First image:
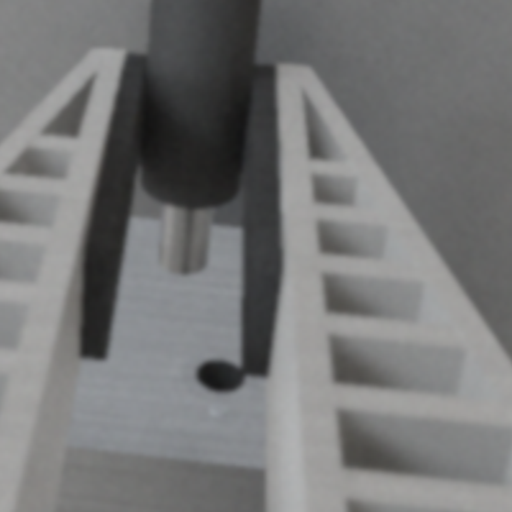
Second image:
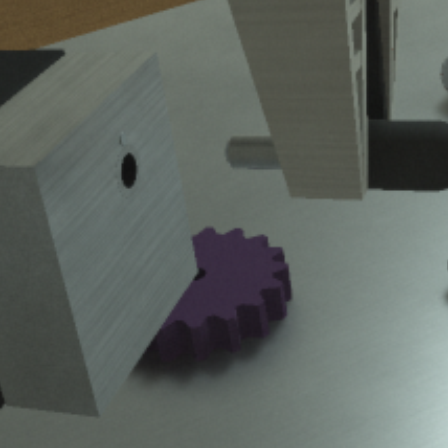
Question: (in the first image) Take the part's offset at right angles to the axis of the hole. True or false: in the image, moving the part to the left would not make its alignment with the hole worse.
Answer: False
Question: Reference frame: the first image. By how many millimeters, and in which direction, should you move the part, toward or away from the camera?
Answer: 1.3 mm away from the camera
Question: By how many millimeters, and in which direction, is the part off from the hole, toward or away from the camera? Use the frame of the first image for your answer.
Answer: 1.3 mm toward the camera
